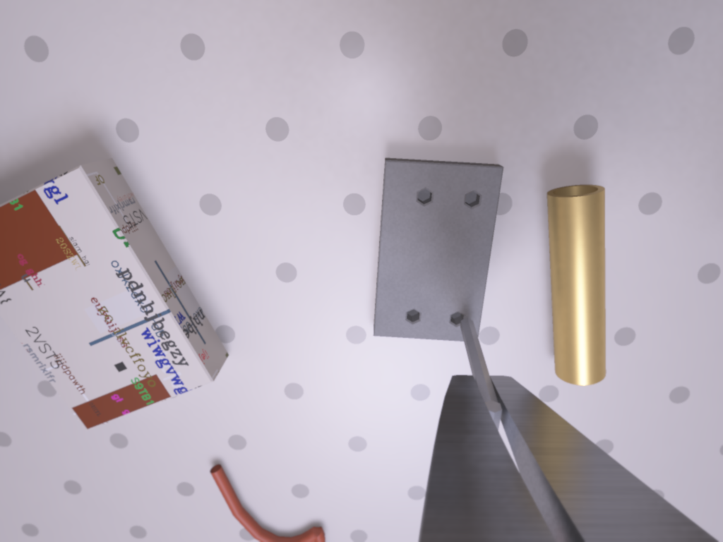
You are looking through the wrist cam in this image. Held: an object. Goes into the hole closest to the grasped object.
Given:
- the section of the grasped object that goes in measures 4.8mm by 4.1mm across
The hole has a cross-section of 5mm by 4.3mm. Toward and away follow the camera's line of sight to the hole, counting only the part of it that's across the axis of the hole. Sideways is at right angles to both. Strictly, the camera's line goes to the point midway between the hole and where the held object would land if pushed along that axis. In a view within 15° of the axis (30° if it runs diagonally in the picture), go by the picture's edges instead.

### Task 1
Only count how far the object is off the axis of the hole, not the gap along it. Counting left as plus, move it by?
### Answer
2 mm
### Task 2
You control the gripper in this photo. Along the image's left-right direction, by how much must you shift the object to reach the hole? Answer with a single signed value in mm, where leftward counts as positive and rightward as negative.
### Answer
+2 mm
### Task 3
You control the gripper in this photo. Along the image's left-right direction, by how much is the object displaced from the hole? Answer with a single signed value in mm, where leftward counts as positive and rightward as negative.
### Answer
-2 mm
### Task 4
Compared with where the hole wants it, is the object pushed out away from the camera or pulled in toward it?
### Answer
Pushed out
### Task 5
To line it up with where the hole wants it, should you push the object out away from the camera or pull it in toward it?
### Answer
Pull in
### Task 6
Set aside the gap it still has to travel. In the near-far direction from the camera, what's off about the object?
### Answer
It's too far from the camera.
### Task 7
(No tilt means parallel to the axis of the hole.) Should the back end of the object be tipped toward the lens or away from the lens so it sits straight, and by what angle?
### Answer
Toward the lens, 4°
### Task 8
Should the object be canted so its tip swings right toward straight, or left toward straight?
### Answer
Left
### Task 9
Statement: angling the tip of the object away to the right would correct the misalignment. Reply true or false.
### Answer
false
